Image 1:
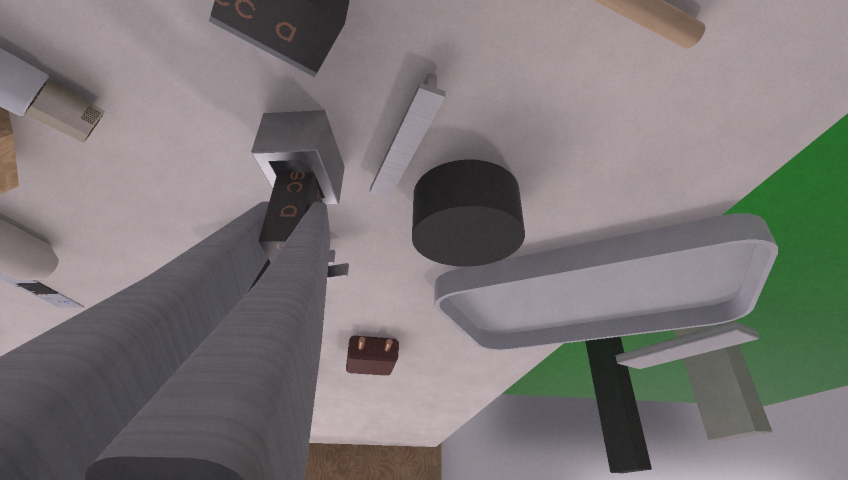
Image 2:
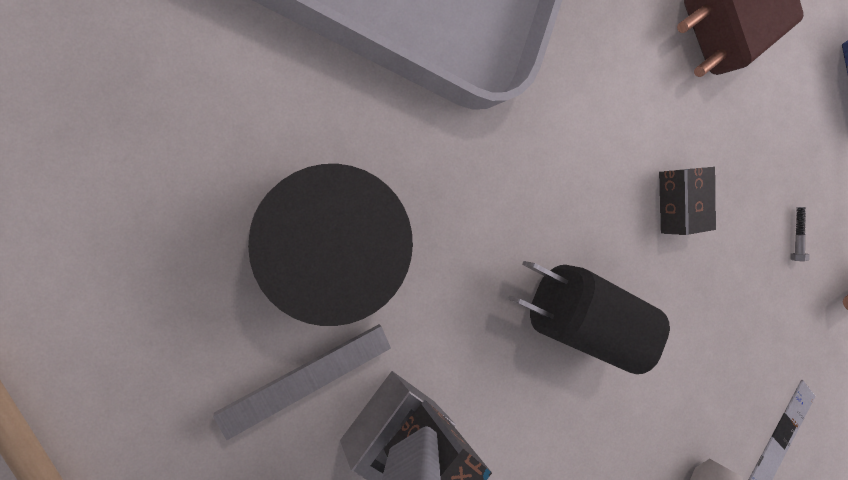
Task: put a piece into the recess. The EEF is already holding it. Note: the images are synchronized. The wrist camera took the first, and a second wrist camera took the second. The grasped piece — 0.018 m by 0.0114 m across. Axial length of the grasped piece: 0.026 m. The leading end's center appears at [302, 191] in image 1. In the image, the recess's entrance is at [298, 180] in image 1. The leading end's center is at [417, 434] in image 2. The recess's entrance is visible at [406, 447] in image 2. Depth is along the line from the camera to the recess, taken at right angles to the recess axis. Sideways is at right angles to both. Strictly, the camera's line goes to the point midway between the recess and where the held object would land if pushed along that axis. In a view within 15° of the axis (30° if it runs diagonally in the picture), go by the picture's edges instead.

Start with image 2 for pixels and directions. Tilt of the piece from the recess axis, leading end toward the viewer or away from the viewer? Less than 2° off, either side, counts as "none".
none
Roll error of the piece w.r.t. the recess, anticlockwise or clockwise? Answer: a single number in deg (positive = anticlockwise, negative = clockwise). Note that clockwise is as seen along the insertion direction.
-4
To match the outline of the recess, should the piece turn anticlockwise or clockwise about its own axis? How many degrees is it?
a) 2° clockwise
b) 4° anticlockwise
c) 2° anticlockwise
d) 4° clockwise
b
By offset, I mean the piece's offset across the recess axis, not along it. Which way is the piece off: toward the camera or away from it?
Toward the camera, 1 mm.
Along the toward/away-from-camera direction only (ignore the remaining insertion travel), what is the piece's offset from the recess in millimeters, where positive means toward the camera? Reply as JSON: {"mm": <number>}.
{"mm": 1}
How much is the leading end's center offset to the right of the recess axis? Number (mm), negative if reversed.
+5
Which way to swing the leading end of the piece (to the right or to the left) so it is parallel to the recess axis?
left
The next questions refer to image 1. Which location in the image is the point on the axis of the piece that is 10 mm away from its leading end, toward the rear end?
[296, 214]
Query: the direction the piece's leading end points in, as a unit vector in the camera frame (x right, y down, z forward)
[0.01, -0.83, 0.56]
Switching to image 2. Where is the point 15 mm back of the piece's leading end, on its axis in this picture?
[436, 463]
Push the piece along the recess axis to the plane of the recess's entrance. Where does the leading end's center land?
[416, 433]
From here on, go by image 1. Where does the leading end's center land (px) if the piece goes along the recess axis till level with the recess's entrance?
[302, 189]
